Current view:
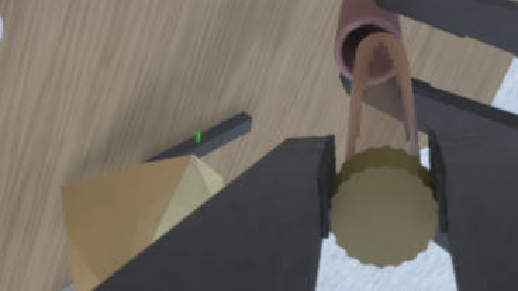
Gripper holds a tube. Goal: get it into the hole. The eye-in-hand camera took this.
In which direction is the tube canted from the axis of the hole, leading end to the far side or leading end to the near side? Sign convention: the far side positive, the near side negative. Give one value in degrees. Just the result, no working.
0
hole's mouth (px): x=368, y=52
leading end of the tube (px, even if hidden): x=381, y=57
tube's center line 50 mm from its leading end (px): x=382, y=134
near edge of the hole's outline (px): x=368, y=25
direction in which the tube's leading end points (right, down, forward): [0.01, -0.23, 0.97]
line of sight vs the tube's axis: 15°
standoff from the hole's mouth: 3.7 mm
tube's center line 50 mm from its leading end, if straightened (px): x=384, y=134
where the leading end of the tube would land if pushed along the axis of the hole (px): x=381, y=53
